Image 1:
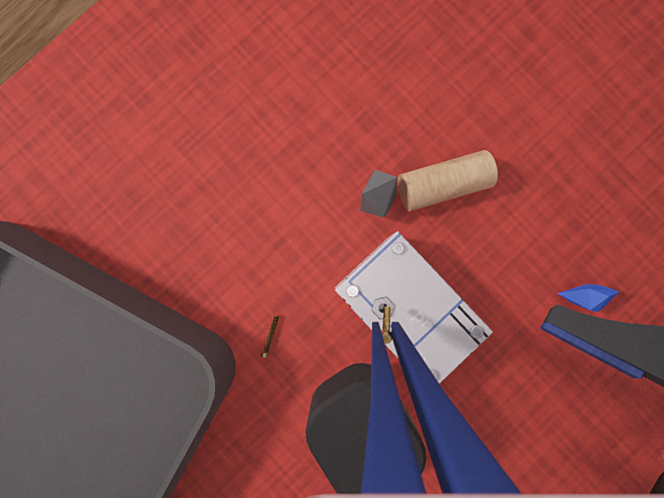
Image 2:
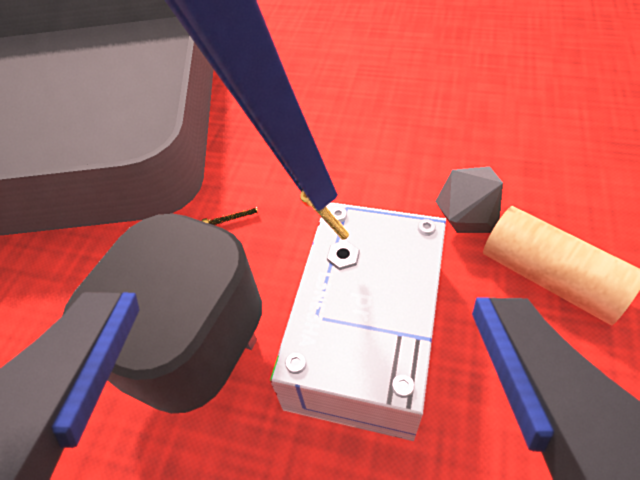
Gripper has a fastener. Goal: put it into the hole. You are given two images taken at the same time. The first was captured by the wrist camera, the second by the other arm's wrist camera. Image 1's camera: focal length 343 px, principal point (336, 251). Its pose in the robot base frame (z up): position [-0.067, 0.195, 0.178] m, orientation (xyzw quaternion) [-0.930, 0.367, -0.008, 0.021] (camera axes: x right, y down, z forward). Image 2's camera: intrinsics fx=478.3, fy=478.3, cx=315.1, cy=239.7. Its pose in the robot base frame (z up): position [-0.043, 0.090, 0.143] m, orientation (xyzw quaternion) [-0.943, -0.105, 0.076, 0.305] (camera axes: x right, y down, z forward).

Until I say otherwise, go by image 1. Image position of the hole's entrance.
(383, 308)

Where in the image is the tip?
(387, 309)

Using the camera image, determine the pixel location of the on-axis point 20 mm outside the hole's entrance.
(390, 314)

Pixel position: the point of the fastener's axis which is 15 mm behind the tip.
(386, 328)

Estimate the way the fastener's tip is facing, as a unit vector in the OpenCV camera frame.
[0.17, -0.33, 0.93]

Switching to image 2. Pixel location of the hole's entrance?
(343, 253)

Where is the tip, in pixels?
(344, 235)

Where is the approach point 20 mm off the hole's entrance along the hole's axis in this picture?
(340, 210)

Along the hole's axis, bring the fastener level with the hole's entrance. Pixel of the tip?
(345, 253)

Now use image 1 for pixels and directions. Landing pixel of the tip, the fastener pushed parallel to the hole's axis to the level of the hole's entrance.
(384, 306)

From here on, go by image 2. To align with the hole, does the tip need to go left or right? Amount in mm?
0.8 mm left

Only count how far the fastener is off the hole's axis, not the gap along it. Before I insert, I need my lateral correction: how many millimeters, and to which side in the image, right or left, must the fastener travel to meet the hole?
0.8 mm, left

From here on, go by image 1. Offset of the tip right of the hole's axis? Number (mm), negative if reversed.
0.5
